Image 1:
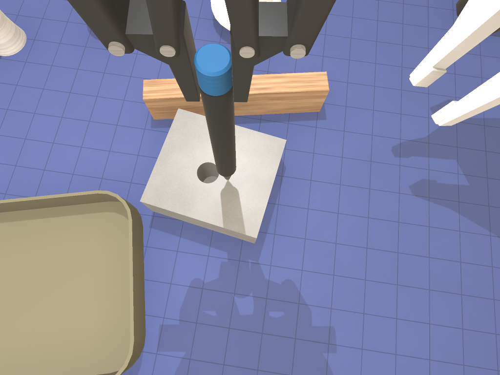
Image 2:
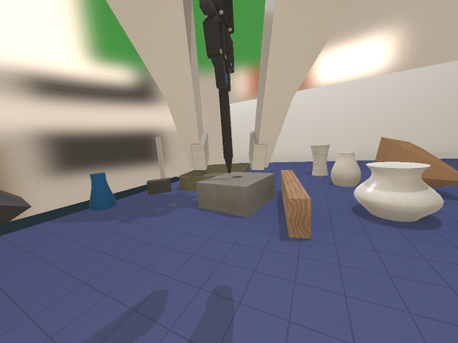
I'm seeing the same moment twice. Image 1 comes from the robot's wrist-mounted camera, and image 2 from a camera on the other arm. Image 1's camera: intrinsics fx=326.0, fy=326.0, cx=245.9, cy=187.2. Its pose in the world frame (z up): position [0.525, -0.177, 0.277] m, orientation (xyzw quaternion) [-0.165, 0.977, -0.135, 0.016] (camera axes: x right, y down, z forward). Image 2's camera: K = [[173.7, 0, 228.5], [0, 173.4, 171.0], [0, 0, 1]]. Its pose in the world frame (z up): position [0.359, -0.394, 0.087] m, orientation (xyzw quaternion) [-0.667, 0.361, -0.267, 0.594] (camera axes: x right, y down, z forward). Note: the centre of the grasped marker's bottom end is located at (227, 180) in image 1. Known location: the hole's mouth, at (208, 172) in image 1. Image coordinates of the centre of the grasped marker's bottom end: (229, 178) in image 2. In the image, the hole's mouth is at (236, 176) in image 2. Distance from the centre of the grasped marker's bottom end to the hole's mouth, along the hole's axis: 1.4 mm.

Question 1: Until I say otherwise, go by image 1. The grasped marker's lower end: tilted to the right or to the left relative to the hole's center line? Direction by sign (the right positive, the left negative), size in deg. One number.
0
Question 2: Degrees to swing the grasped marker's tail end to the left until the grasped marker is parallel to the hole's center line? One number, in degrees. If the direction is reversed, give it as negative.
0
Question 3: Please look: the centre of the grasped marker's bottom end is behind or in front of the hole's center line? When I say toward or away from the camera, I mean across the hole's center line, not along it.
in front
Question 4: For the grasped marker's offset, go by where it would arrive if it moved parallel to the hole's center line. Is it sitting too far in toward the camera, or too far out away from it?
Too far in toward the camera
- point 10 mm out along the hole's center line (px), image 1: (206, 168)
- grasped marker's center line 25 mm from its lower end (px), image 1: (226, 169)
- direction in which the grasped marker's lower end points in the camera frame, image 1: [-0.02, 0.27, 0.96]
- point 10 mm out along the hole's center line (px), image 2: (236, 170)
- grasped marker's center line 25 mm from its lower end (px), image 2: (228, 161)
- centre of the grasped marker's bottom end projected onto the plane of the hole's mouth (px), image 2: (229, 178)
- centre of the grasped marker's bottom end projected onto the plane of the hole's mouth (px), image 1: (227, 180)
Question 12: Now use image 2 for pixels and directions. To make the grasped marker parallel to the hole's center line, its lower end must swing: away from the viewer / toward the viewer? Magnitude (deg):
0 degrees
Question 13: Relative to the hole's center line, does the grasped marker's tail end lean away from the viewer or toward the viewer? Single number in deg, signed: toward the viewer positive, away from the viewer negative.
0
